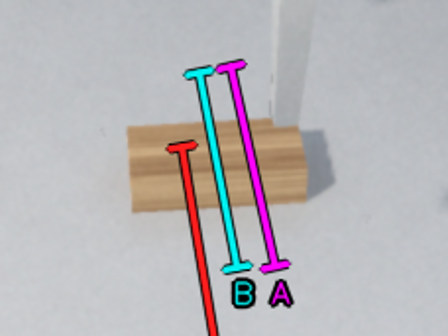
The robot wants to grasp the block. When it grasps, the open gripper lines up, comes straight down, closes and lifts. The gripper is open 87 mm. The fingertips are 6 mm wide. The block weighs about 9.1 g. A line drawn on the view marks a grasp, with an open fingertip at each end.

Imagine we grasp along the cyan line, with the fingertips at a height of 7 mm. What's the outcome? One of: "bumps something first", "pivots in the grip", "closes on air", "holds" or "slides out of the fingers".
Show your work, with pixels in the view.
Open fingertips: [199, 72] and [237, 267]
Way in: clear.
The fingers overlap it by 6 mm from their tips.
Width at the pads: 23 mm
Once gripped, the pads press on it head-on.
Weight: about 9.1 g
Center of mass: [215, 164], 1 mm horizontally from the middle of where it's gripped
The pads can hold that.
Answer: holds
